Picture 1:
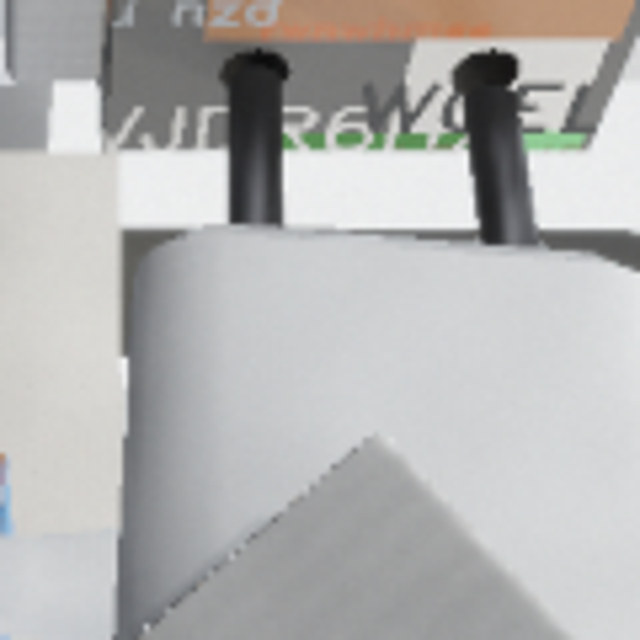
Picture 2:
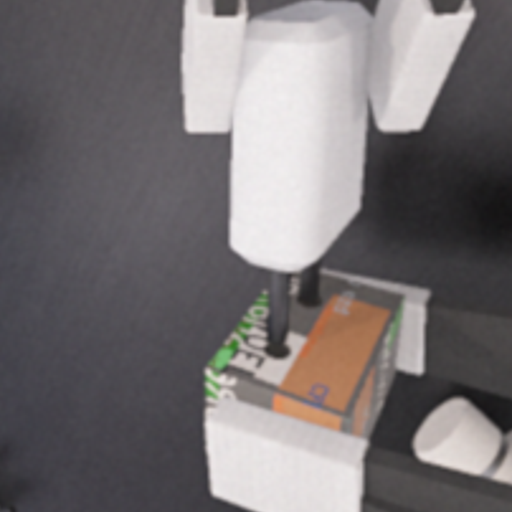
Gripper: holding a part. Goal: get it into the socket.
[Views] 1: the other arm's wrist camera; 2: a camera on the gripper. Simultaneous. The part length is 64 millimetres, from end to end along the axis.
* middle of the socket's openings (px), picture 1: (369, 73)
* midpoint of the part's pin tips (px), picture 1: (371, 88)
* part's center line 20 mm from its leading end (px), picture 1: (386, 293)
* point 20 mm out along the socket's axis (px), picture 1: (413, 270)
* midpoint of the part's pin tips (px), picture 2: (293, 318)
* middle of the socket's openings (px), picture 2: (294, 324)
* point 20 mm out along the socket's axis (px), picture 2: (299, 242)
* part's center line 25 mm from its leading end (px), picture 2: (299, 208)
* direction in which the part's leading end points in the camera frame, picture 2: [0.01, 0.95, 0.31]
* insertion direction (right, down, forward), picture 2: [0.03, 0.91, 0.41]
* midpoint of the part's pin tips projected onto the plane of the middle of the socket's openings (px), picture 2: (293, 323)
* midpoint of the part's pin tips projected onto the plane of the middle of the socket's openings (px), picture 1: (368, 75)

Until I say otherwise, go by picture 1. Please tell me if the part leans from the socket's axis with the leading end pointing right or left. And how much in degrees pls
6° right

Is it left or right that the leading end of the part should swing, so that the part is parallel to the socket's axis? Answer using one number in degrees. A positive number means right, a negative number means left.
-6

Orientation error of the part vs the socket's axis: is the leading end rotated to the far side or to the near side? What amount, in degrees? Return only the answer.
0°

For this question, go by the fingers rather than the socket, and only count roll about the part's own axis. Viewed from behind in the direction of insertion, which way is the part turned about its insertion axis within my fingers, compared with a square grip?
Clockwise

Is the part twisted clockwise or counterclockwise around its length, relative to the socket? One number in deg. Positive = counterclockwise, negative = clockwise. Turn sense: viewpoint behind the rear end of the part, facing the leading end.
0

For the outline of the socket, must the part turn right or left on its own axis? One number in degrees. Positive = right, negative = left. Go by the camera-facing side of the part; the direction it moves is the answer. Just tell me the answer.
0
